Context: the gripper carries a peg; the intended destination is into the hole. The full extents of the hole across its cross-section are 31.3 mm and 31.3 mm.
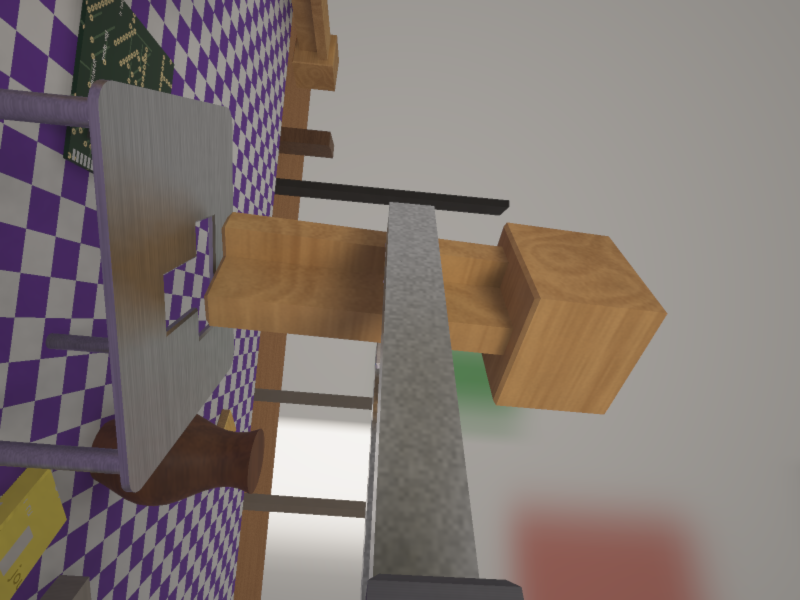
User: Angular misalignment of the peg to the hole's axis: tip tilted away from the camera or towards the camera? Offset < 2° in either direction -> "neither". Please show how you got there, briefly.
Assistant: If it were straight, the peg would be seen about 72° from end-on
It's seen about 77° from end-on
Its tail end leans 77 - 72 = 5° away from the camera, so its tip points towards the camera
Final answer: towards
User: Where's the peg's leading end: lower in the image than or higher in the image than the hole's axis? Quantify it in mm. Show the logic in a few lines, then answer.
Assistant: Tip at [218, 279], hole at [193, 286]
Gap along the axis ≈ 3.1 mm
Pushed straight in, it lands at [206, 278]
Its miss has a component of 9.0 px up in the image
Scale that way ≈ 3.8 px/mm
Offset = 9.0 / 3.8 = 2.4 mm
Final answer: higher, 2.4 mm
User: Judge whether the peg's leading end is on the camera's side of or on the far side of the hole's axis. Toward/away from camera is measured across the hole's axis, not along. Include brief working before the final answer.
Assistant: Tip at [218, 279], hole at [193, 286]
Gap along the axis ≈ 3.1 mm
Pushed straight in, it lands at [206, 278]
Its miss has a component of 11.9 px away from the camera
Scale that way ≈ 1.42 px/mm
Offset = 11.9 / 1.42 = 8.4 mm
Final answer: far side
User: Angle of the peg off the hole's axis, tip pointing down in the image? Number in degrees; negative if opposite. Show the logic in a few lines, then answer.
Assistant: Tip at [218, 279]
50 mm back along its center line: [399, 299]
If it were straight, that would be at [400, 295]
The difference has a component of 4.3 px down in the image
At about 3.56 px/mm, that's 4.3 / 3.56 = 1.2 mm
Its tail end leans asin(1.2 / 50) = 1° that way, so its tip points up in the image
Final answer: -1
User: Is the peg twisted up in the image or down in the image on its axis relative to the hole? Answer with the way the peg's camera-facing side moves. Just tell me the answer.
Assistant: down
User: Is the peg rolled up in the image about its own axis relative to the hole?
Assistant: no
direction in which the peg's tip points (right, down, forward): [-0.99, -0.11, -0.13]
